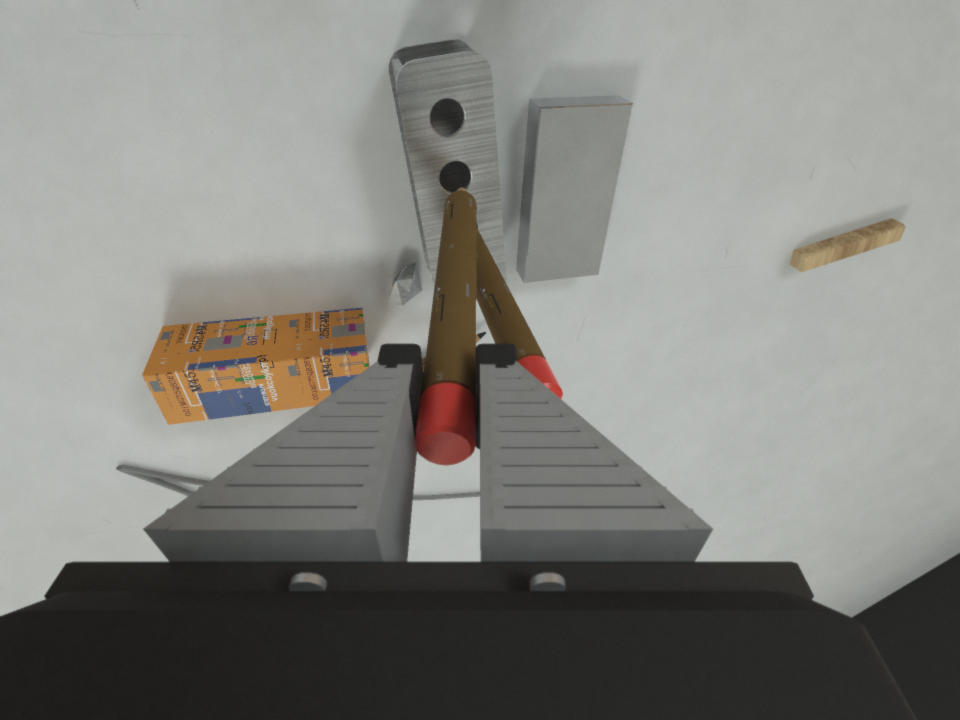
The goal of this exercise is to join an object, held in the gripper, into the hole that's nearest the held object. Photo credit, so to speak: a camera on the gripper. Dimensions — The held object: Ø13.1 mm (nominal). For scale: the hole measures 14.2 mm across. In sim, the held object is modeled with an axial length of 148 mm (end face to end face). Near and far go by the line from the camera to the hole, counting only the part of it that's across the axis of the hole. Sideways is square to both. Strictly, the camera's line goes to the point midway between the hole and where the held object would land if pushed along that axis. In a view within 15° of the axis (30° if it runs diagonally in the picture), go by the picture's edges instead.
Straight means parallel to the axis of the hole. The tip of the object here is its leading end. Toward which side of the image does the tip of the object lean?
Right

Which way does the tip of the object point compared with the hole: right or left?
Right

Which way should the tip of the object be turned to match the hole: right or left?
Left

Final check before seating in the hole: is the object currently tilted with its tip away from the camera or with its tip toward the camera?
It is tilted with its tip 6° away from the camera.

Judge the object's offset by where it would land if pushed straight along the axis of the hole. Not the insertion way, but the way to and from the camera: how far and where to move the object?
4.2 mm closer to the camera
